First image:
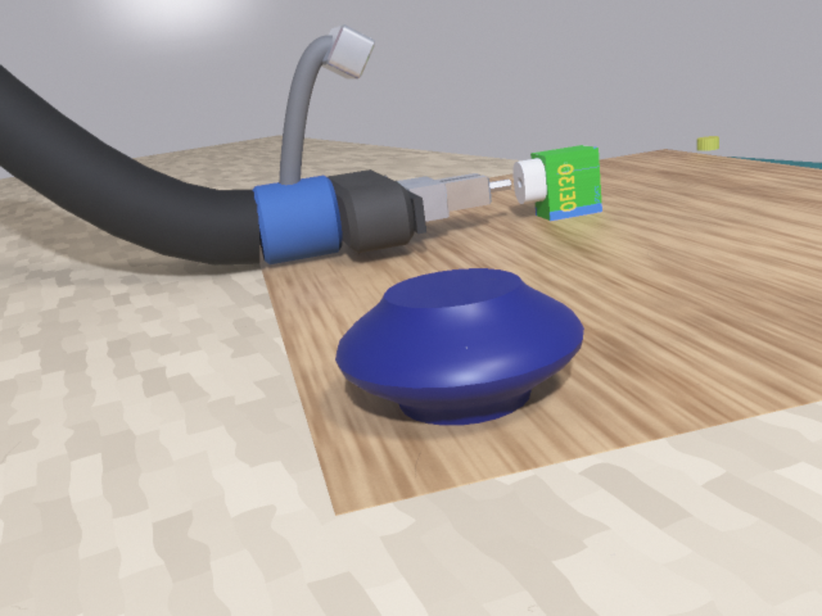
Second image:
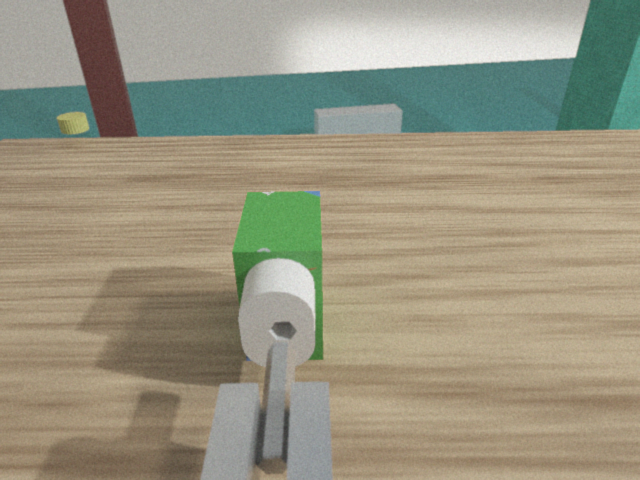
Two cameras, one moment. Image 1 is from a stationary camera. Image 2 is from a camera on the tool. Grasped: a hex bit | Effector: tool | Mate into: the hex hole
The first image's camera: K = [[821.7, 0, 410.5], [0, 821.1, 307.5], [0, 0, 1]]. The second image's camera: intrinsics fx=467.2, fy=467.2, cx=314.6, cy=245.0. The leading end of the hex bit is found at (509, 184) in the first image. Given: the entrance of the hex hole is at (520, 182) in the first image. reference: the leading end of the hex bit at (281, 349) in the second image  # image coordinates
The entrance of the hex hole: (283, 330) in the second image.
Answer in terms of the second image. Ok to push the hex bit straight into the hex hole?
Yes. It's lined up and straight, so slide it straight in.
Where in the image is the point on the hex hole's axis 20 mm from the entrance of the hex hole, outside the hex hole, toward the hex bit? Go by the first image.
(493, 187)
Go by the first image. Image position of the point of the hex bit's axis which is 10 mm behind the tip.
(496, 186)
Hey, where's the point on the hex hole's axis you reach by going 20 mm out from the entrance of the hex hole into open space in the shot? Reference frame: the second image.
(279, 386)
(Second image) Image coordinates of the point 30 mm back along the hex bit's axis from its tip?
(274, 449)
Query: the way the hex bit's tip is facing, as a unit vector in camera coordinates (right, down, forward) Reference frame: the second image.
[-0.01, -0.54, 0.84]
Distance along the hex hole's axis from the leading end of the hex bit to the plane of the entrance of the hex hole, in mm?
7.6 mm
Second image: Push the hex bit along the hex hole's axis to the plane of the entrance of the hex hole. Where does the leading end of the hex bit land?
(283, 330)
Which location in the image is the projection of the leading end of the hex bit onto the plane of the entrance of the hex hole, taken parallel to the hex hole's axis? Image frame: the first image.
(520, 182)
